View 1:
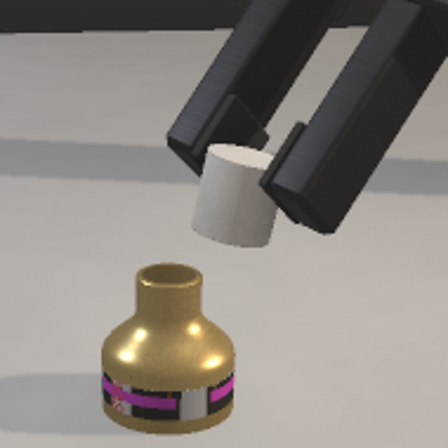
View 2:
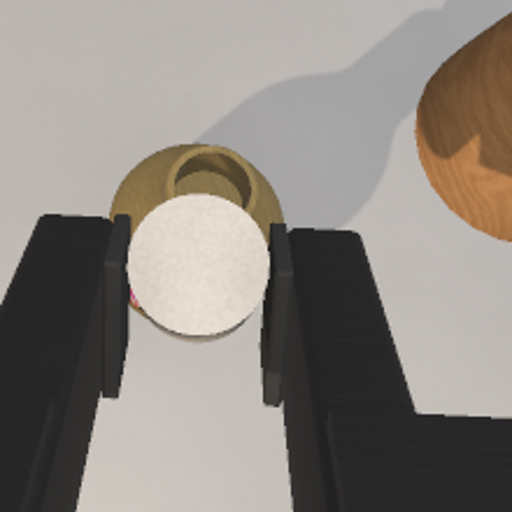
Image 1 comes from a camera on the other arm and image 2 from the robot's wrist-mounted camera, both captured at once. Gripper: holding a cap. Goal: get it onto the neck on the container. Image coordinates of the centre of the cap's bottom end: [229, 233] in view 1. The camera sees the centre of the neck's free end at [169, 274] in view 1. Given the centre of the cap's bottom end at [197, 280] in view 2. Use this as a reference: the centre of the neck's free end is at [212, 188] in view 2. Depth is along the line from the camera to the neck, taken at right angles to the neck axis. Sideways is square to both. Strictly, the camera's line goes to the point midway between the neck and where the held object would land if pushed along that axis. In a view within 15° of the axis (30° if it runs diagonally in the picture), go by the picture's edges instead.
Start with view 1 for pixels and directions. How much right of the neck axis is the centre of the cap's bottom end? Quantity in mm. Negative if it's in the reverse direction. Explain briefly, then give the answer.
Lower end at [229, 233], neck at [169, 274]
Gap along the axis ≈ 7.0 mm
Pushed straight on, it lands at [229, 259]
Its miss has a component of 59.4 px right
Scale that way ≈ 3.88 px/mm
Offset = 59.4 / 3.88 = 15.3 mm
Answer: 15.3
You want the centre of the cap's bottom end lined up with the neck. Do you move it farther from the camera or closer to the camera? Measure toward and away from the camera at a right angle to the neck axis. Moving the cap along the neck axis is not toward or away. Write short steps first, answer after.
View 1: lower end at [229, 233], neck at [169, 274]
View 2: lower end at [197, 280], neck at [212, 188]
Let g be the gap along the axis, d the offset away from view 1's camera, and s the offset to the right in view 1
s ≈ 15.3 mm
In view 1 it looks 10.7 mm out along the axis: 0.93 g + 0.36 d - 0.01 s = 10.7
In view 2 it looks 3.1 mm across the axis (right is positive): 0.88 d - 0.48 s = 3.1
Solving: g = 7.1 mm, d = 11.9 mm
Answer: closer
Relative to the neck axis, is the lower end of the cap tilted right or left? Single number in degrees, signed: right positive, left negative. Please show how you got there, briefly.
Lower end at [229, 233]
20 mm back along its center line: [248, 159]
If it were straight, that would be at [232, 158]
The difference has a component of 15.5 px right
At about 3.96 px/mm, that's 15.5 / 3.96 = 3.9 mm
Its rear end leans asin(3.9 / 20) = 11° that way, so its lower end points left
Answer: -11
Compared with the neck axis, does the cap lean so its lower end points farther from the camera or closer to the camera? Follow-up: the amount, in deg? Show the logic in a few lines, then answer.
Lower end at [229, 233]
20 mm back along its center line: [248, 159]
If it were straight, that would be at [232, 158]
The difference has a component of 1.0 px farther from the camera
At about 1.1 px/mm, that's 1.0 / 1.1 = 0.9 mm
Its rear end leans asin(0.9 / 20) = 3° that way, so its lower end points closer to the camera
Answer: closer, 3°
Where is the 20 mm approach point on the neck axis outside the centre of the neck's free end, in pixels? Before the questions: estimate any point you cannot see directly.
[170, 198]
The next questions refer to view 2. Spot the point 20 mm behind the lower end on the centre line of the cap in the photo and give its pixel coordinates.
[198, 264]
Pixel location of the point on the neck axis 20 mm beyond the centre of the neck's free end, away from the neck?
[230, 143]
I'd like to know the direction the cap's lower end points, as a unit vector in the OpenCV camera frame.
[-0.03, 0.08, 1.00]
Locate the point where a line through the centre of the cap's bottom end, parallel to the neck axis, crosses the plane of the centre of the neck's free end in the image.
[192, 291]
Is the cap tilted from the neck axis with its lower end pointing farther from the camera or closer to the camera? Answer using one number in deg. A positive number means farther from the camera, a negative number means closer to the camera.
11
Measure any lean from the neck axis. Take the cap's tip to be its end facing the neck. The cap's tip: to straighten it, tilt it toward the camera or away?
Toward, by 11°.
